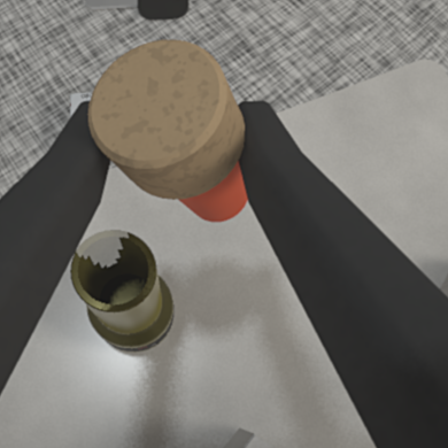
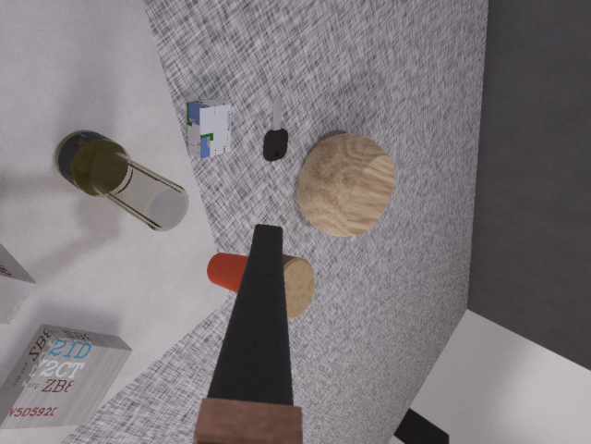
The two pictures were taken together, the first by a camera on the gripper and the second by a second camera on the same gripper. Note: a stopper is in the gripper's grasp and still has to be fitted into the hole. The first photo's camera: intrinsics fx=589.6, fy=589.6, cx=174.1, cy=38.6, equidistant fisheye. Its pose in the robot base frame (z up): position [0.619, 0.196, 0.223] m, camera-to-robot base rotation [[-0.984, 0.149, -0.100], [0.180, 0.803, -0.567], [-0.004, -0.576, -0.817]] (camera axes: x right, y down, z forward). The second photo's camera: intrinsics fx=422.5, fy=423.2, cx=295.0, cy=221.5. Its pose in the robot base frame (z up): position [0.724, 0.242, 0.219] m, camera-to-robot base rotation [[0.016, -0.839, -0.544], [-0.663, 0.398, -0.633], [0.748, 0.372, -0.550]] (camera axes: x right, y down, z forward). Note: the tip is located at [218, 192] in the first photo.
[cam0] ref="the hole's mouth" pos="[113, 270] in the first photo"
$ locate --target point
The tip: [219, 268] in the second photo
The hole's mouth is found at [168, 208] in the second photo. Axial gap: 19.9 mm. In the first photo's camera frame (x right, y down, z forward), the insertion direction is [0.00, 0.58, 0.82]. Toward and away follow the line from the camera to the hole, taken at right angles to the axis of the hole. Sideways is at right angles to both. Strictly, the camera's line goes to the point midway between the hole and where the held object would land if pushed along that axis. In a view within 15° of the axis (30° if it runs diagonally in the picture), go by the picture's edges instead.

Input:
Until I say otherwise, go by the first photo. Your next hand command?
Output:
Tilt the stopper's back end 17 deg to the right, pivoting on its tip. Move the stopper 26.5 mm to the left and 11.9 mm nearer to the camera. Then push it straight in.
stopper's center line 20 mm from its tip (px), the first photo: [195, 159]
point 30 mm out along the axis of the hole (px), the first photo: [98, 238]
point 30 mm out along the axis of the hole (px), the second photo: [212, 235]
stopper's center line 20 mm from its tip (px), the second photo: [250, 276]
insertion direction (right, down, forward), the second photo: [-0.75, -0.37, 0.55]
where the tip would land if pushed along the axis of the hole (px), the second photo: [192, 250]
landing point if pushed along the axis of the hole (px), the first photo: [213, 218]

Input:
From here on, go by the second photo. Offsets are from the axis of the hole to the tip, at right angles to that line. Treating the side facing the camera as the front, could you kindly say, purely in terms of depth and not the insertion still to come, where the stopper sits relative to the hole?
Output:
Behind it

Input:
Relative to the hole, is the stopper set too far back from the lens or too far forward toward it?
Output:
Too far back from the lens, 27.3 mm.
